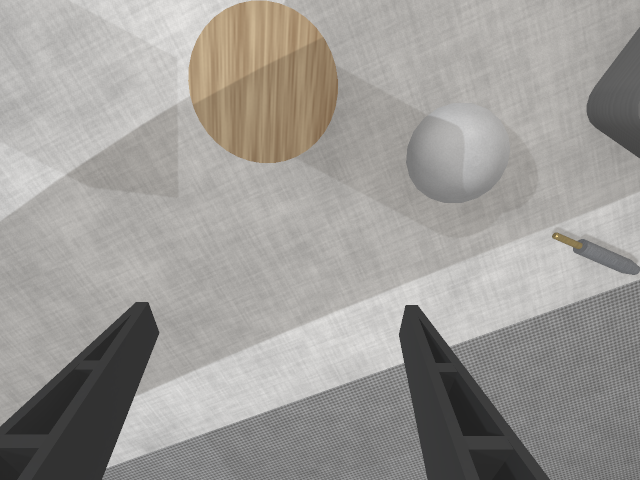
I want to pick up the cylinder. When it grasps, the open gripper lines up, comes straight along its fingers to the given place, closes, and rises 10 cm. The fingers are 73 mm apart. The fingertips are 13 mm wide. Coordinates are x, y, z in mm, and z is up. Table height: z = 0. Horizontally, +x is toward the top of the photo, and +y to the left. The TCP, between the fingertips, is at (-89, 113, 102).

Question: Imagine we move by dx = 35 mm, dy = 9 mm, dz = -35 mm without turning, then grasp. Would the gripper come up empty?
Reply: Yes

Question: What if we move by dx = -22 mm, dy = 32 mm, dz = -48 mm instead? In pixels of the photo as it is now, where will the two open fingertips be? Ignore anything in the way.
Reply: (136, 301) and (301, 303)

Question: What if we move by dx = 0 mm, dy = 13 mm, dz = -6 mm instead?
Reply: (120, 307) and (356, 310)

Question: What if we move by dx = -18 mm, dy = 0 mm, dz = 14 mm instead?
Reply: (143, 403) and (408, 405)

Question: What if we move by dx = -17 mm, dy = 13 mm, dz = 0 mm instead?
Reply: (120, 365) and (355, 367)

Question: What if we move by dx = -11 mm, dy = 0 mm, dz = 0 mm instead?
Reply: (160, 349) and (399, 351)

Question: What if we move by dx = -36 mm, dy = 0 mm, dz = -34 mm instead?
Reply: (203, 346) and (376, 347)

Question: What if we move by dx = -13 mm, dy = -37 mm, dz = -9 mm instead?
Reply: (283, 336) and (502, 338)
